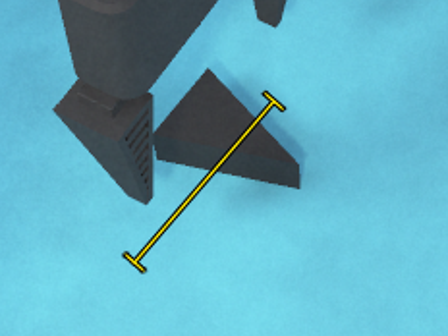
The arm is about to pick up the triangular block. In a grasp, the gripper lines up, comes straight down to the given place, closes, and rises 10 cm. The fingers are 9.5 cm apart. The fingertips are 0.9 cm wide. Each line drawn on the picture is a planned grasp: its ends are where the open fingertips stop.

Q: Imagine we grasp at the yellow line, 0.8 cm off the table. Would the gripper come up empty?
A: No
